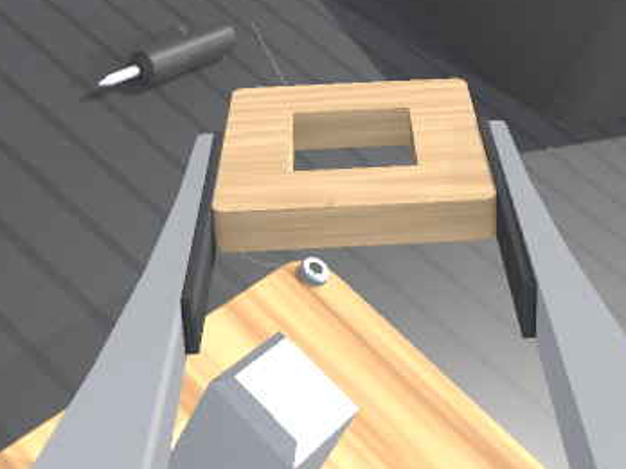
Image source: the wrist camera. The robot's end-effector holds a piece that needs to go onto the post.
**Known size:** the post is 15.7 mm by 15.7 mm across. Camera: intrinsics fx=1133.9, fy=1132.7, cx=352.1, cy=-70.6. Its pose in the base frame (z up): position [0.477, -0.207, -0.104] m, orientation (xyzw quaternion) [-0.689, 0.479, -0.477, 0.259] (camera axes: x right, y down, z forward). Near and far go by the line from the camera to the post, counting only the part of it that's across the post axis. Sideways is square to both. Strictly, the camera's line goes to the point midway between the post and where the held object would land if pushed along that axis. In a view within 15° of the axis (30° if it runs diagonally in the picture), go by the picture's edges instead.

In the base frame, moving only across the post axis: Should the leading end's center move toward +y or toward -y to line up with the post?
-y
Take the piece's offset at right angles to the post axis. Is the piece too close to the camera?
No.
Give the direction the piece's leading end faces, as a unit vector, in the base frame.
[-0.12, -0.45, -0.88]
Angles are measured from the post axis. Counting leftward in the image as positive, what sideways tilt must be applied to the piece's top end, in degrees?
-28°
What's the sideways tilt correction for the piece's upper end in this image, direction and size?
Right, 28°
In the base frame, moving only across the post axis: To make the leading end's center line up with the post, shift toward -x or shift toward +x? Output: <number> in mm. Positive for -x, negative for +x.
10
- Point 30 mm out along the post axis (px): (384,230)
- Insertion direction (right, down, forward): [-0.41, 0.81, 0.41]
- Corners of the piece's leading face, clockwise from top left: (236,124), (465,113), (498,241), (214,254)
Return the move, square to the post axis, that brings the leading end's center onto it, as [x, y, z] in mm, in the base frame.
[-9.9, -4.6, 0.0]
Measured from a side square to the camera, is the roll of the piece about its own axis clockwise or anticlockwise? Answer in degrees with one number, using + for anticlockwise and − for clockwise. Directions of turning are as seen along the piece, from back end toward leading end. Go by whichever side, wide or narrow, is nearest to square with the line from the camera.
0
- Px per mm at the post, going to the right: 7.5
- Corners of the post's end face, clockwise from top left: (234,376), (286,337), (346,396), (297,440)
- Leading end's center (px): (353,176)
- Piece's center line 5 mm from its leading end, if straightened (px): (369,148)
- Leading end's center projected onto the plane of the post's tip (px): (271,320)
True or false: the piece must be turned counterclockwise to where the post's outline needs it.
False
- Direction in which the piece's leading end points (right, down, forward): [0.04, 0.95, 0.30]
